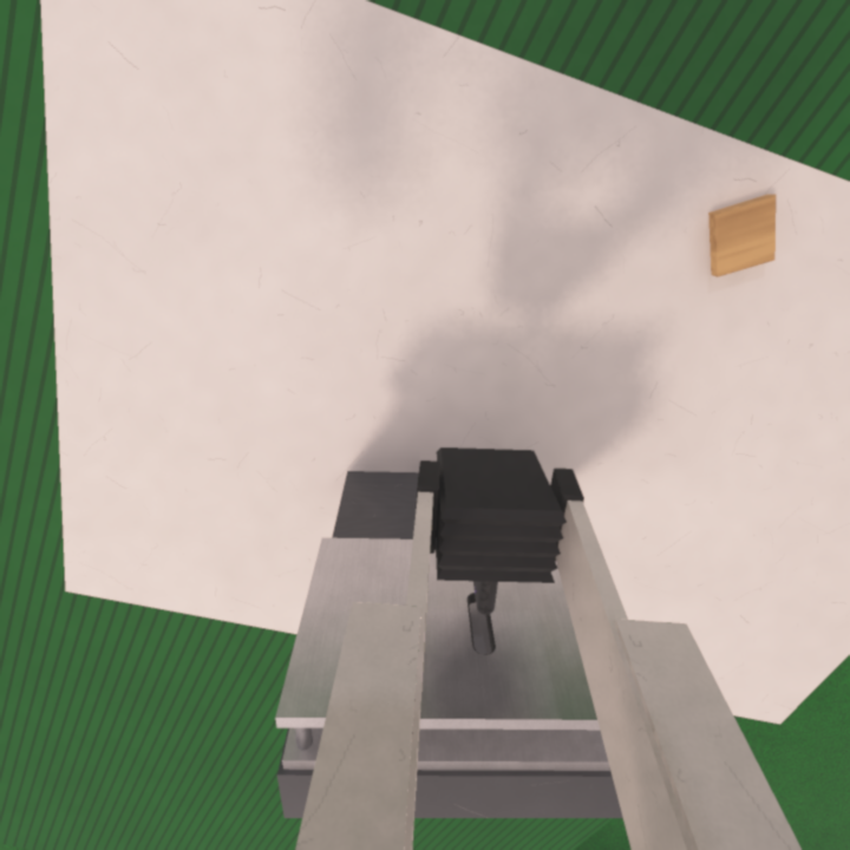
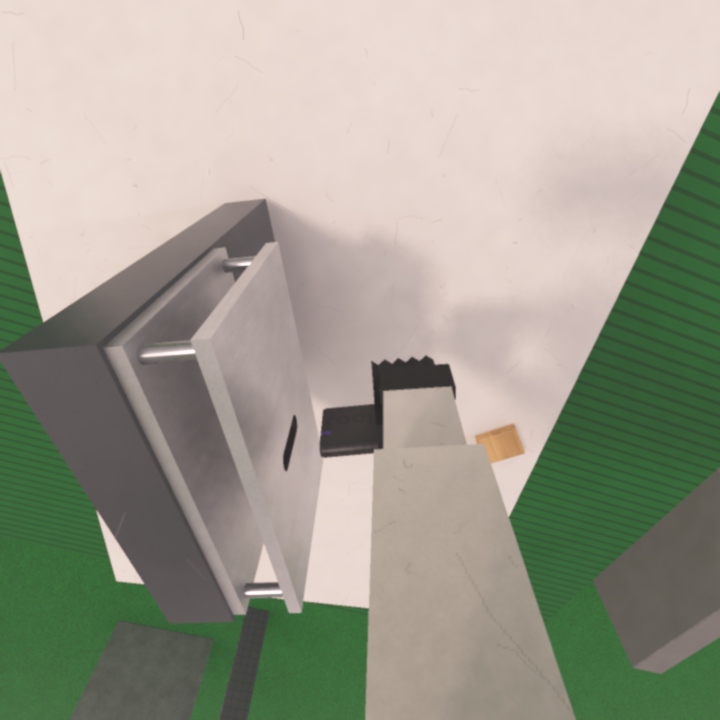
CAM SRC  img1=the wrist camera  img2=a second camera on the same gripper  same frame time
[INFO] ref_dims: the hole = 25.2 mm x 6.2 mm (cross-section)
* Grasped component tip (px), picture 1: [482, 588]
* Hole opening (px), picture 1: [480, 621]
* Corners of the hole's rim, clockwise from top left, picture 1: [468, 594], [485, 594], [494, 652], [475, 652]
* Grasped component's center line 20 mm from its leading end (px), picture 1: [487, 540]
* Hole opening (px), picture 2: [290, 441]
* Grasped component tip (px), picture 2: [322, 432]
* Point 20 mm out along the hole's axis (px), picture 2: [344, 437]
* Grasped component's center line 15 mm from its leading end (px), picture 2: [362, 428]
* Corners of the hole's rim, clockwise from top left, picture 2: [294, 413], [297, 425], [286, 472], [282, 459]
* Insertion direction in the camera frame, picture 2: [-0.99, 0.08, 0.08]
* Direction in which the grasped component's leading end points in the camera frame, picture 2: [-0.99, 0.10, 0.04]
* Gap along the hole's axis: 11.3 mm
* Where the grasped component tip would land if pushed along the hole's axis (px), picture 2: [292, 433]
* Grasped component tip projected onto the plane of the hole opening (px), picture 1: [479, 612]
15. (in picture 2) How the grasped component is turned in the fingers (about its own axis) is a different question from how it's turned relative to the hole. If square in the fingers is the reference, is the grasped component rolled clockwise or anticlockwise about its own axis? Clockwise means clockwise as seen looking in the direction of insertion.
Anticlockwise
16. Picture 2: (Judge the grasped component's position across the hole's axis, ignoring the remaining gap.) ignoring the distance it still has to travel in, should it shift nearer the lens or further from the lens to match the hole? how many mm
nearer the lens, 3.0 mm
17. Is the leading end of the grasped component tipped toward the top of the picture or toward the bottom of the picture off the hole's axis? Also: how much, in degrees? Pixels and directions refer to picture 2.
1 deg down
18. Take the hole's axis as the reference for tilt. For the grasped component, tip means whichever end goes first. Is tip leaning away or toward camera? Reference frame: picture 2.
toward
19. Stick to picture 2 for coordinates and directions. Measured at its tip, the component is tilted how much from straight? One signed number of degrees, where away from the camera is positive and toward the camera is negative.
-2°
